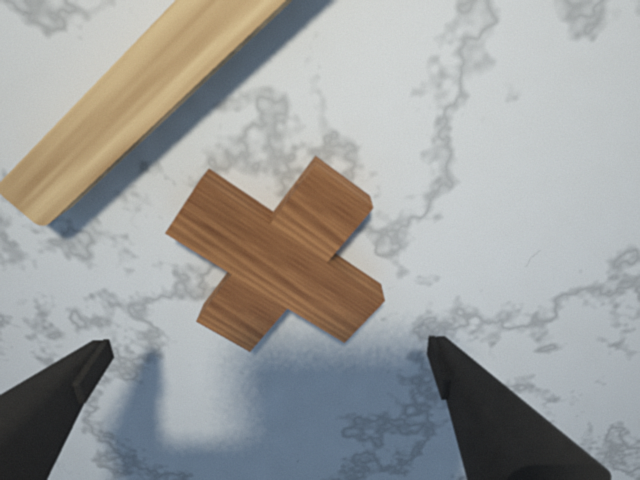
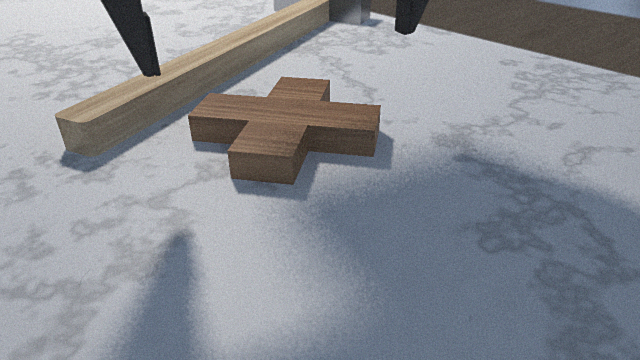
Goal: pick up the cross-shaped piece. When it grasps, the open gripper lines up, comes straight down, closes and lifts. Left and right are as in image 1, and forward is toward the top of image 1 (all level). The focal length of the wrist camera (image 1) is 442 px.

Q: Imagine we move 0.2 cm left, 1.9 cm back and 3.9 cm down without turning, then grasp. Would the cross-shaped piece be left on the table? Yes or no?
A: Yes
